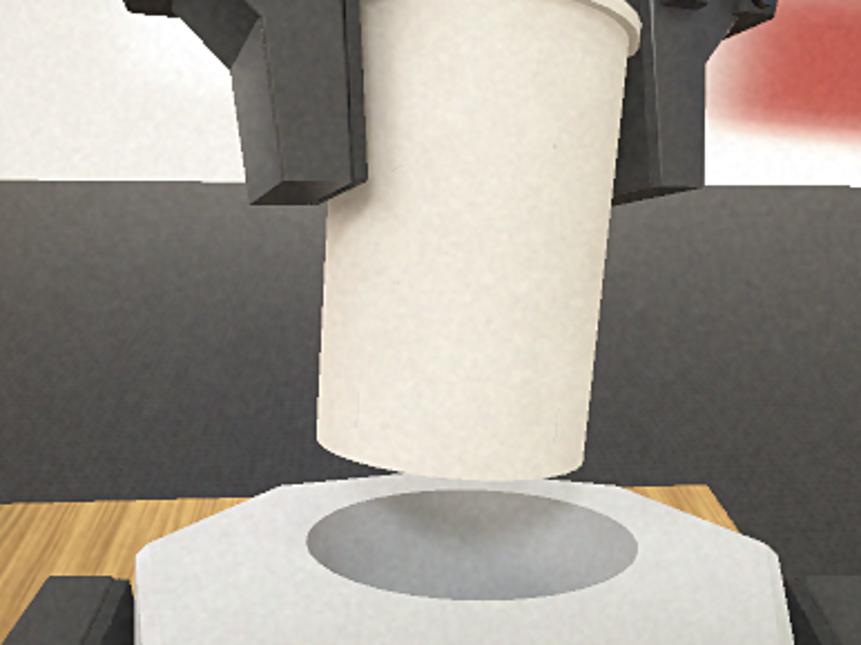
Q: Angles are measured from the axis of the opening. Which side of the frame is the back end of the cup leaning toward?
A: Right

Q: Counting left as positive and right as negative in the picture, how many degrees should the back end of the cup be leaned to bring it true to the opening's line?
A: 4.6°

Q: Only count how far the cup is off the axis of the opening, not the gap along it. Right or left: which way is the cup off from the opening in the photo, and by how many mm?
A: Left, 2.9 mm

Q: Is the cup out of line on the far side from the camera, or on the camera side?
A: On the far side from the camera, 10.2 mm.
